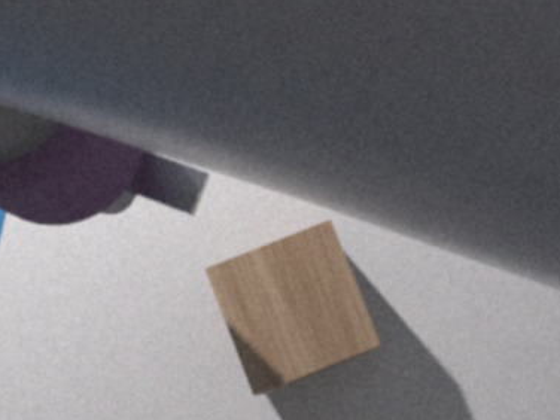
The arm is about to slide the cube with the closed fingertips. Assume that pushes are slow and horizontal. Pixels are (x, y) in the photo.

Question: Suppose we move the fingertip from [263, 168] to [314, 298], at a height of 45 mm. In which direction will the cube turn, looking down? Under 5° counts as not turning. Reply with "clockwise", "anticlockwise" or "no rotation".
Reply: clockwise
